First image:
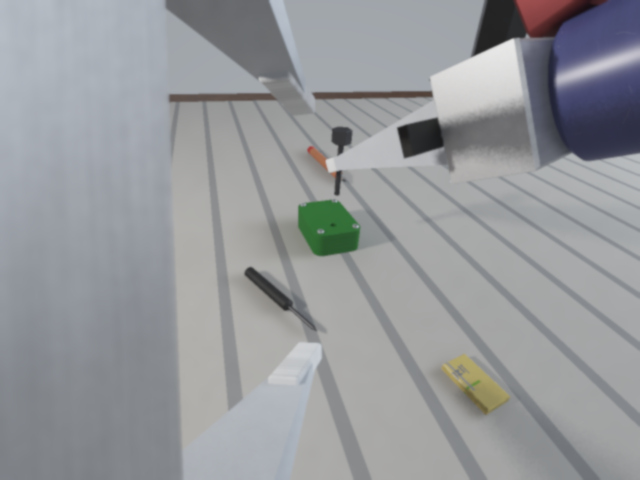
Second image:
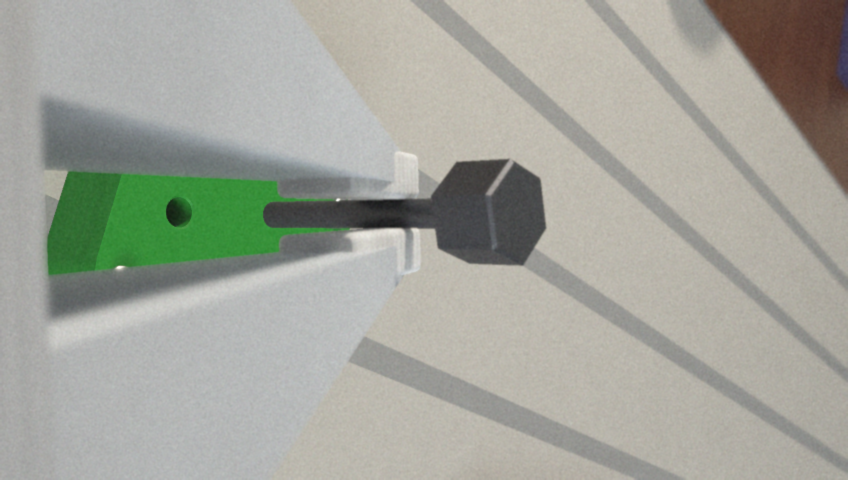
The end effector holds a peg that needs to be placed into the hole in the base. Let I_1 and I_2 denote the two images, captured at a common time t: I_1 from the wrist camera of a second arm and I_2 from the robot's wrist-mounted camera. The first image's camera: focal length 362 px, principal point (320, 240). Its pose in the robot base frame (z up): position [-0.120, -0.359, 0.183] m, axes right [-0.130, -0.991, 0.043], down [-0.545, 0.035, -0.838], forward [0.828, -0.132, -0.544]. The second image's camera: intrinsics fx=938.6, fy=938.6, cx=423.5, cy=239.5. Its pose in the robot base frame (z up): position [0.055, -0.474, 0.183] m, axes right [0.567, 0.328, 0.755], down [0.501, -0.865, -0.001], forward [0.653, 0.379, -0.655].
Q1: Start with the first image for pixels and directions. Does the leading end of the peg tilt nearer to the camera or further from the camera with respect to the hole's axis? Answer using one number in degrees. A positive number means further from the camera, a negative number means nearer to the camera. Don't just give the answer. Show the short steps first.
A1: If it were straight, the peg would be seen about 64° from end-on
It's seen about 65° from end-on
Its rear end leans 65 - 64 = 1° further from the camera, so its leading end points nearer to the camera
Answer: -1
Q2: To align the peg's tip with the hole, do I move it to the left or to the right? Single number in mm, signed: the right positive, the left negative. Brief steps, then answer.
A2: Leading end at (336, 194), hole at (333, 224)
Gap along the axis ≈ 28.9 mm
Pushed straight in, it lands at (334, 224)
Its miss has a component of 0.9 px to the right
Scale that way ≈ 1.14 px/mm
Offset = 0.9 / 1.14 = 0.8 mm
Answer: -0.8
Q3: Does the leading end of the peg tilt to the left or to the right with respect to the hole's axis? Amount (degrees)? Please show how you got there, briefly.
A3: Leading end at (336, 194)
50 mm back along its center line: (341, 134)
If it were straight, that would be at (341, 134)
The difference has a component of 0.5 px to the right
At about 1.32 px/mm, that's 0.5 / 1.32 = 0.4 mm
Its rear end leans asin(0.4 / 50) = 0° that way
Answer: 0°
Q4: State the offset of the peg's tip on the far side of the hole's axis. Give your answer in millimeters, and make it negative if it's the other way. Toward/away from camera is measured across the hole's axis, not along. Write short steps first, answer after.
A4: The first image: leading end at (336, 194), hole at (333, 224)
The second image: leading end at (273, 214), hole at (180, 212)
Let g be the gap along the axis, d the offset away from the first image's camera, and s the offset to the right in the first image
s ≈ 0.8 mm
In the first image it looks 25.3 mm out along the axis: 0.86 g + 0.51 d = 25.3
In the second image it looks 1.0 mm across the axis (down is positive): 0.7 d + 0.71 s = 1.0
Solving: g = 29.1 mm, d = 0.6 mm
Answer: 0.6
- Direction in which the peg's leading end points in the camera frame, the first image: [-0.05, 0.84, 0.54]
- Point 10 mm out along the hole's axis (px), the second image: (210, 211)
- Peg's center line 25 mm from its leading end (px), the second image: (372, 214)
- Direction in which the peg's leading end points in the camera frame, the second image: [-0.76, -0.01, 0.65]
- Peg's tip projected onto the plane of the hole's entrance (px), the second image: (179, 217)
